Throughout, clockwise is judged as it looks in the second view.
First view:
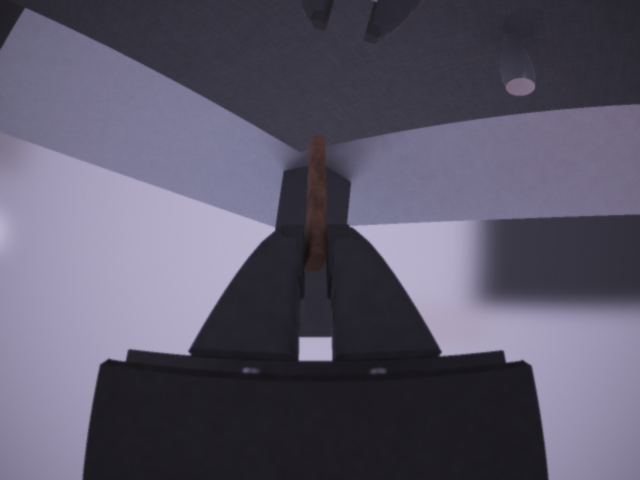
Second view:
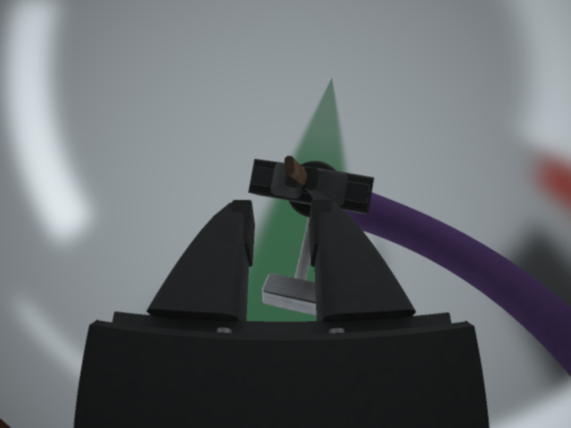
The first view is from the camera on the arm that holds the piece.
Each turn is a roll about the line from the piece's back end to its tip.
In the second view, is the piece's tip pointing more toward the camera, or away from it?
toward

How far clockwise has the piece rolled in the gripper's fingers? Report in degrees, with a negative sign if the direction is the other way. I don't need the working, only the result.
-15

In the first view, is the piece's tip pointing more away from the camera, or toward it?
away
